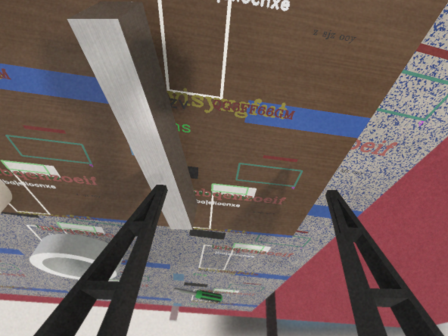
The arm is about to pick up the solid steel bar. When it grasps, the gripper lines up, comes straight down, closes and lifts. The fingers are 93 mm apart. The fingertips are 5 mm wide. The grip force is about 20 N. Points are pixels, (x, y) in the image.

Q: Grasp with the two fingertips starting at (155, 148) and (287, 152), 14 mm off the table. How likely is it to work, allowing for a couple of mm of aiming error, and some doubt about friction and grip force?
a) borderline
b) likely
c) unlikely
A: c
